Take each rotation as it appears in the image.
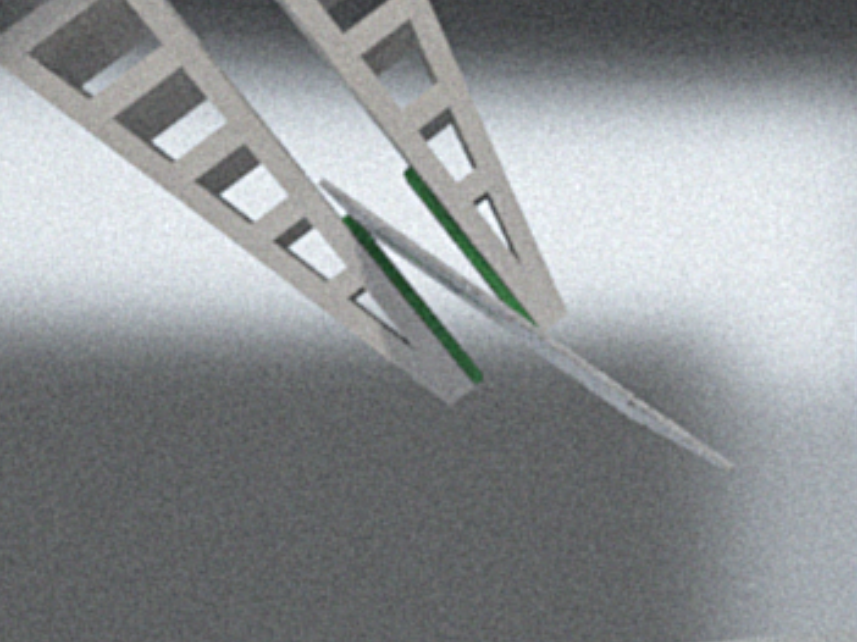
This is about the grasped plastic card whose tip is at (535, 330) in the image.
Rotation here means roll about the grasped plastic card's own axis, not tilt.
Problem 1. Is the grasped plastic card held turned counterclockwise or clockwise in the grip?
Counterclockwise
